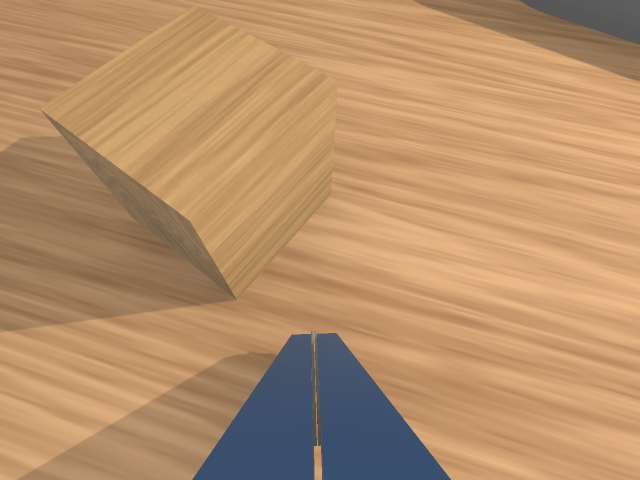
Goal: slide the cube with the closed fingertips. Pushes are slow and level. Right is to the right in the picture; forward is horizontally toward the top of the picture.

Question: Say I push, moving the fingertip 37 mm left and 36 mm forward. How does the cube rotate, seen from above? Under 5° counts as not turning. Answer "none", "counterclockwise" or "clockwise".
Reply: clockwise
